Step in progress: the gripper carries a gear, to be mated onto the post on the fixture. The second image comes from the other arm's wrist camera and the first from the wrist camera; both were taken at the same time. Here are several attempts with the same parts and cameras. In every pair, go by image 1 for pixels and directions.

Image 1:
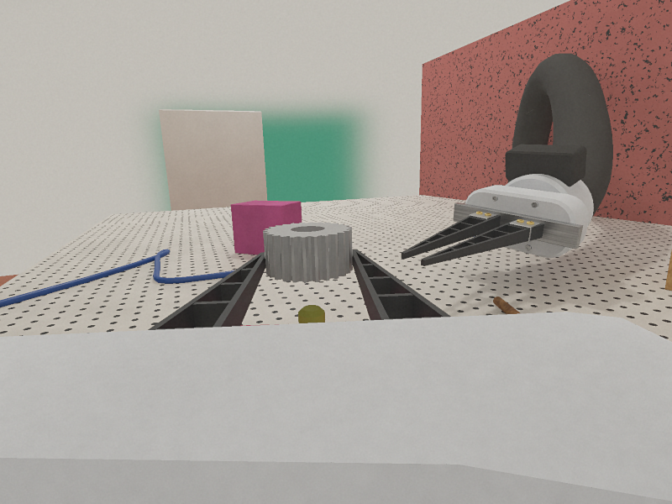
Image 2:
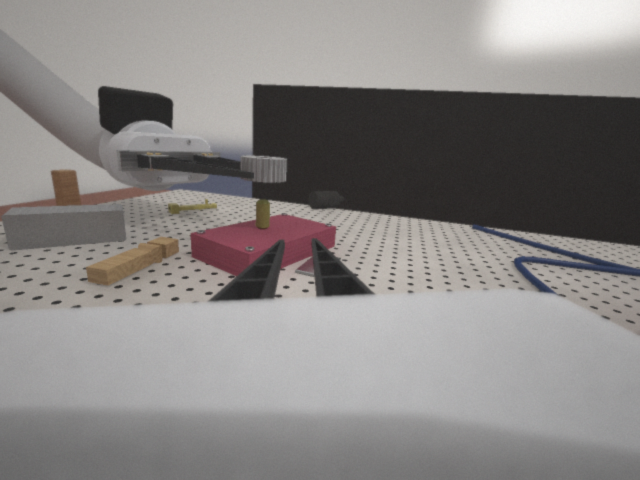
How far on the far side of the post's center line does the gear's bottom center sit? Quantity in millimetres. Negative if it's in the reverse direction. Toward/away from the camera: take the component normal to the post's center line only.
0.0

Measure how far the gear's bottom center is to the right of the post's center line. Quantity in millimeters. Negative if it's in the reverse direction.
0.0

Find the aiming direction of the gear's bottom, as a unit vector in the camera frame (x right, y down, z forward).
[0.03, 0.97, 0.23]

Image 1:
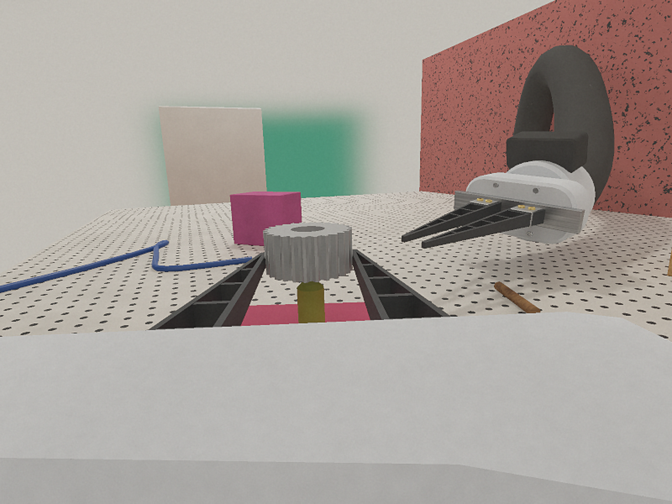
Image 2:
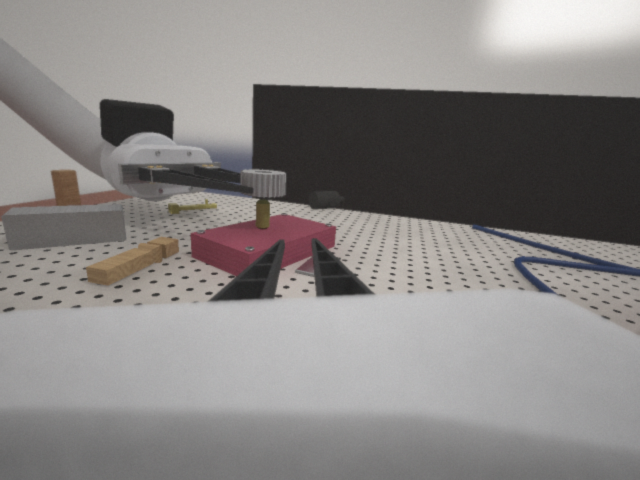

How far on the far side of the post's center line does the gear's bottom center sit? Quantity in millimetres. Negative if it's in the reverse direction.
-0.1

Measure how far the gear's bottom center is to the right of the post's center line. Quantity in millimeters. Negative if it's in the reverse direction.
0.0

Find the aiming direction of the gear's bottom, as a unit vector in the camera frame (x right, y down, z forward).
[0.03, 0.97, 0.23]

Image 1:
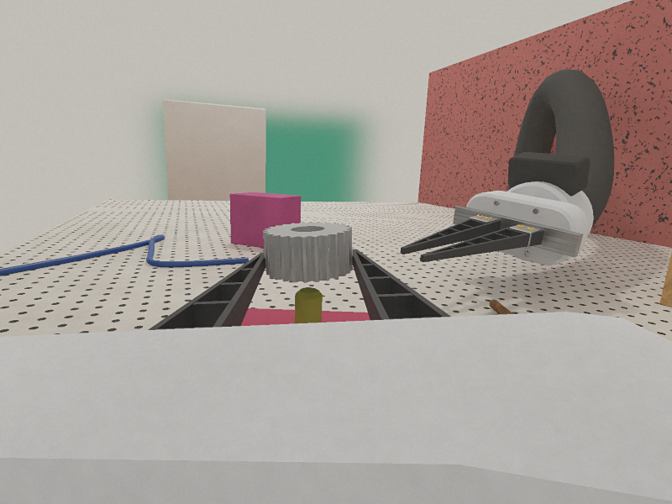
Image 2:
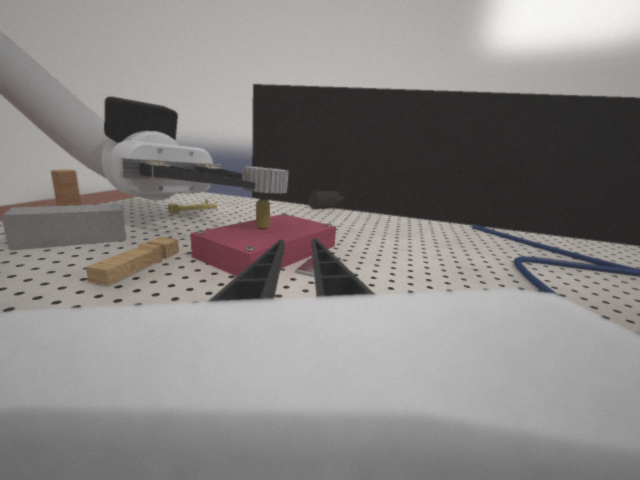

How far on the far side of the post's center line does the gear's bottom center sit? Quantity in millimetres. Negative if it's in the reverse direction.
1.6

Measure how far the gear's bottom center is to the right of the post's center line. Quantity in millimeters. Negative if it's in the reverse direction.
0.0

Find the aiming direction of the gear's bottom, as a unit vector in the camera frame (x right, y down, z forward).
[0.03, 0.97, 0.23]
